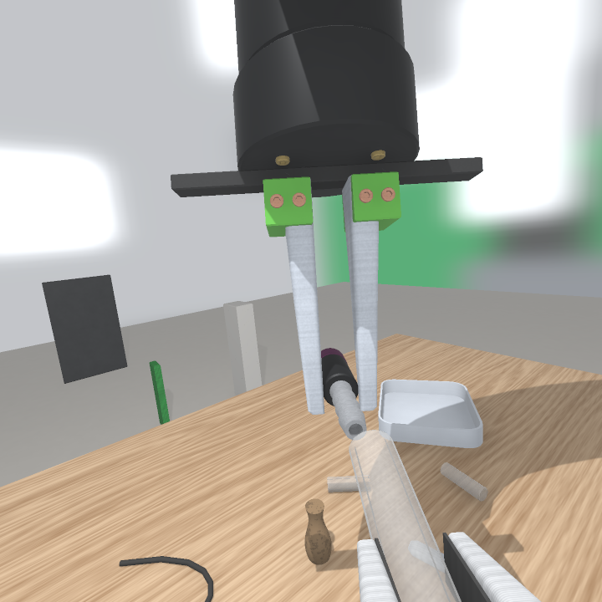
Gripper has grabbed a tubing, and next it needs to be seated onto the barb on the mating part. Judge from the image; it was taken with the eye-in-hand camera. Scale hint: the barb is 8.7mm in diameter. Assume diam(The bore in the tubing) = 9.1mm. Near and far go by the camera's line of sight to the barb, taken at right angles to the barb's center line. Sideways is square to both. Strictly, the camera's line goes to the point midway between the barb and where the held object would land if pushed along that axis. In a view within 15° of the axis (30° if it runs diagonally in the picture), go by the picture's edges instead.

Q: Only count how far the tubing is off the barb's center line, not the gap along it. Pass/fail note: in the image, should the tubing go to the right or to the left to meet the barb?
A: To the left
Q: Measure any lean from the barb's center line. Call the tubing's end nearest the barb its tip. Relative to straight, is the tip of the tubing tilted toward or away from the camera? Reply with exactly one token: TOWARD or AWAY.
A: TOWARD
